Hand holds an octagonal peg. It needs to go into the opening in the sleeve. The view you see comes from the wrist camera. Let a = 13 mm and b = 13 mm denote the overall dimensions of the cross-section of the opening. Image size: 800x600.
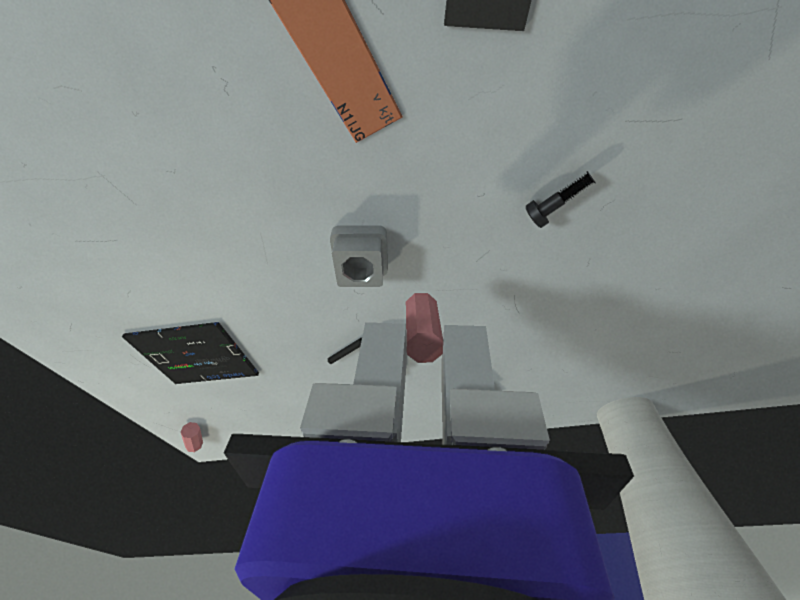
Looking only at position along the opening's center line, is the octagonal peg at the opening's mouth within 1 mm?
No
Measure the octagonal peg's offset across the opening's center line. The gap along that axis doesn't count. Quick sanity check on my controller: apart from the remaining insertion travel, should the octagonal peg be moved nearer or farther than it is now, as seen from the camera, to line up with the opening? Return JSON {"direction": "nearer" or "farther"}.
{"direction": "nearer"}
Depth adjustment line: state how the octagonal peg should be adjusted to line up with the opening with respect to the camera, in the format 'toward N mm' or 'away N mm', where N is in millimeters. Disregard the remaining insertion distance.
toward 3.0 mm
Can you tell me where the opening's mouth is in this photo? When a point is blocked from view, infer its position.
(358, 269)
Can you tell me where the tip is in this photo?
(421, 306)
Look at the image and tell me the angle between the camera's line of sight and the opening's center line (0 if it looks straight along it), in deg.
42°
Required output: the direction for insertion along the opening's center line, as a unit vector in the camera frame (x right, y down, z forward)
[0.00, -0.72, 0.70]
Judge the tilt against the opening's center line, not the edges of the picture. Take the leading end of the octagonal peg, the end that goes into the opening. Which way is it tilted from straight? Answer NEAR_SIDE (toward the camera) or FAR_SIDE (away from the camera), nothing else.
FAR_SIDE
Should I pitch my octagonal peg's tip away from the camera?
No.
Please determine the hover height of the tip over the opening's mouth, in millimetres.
17.9 mm
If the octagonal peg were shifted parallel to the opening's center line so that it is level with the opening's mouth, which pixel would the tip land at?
(419, 277)
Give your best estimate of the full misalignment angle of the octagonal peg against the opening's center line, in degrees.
17°
